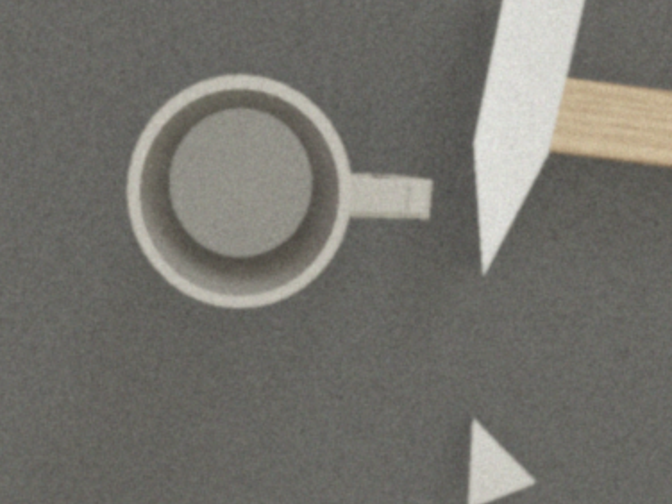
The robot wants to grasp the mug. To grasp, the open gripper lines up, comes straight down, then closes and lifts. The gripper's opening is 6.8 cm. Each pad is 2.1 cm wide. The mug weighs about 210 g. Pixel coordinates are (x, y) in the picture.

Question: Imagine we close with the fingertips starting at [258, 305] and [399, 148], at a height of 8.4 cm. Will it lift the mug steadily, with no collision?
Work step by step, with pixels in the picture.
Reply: Way in: a finger hits the mug at [246, 305].
Answer: No.
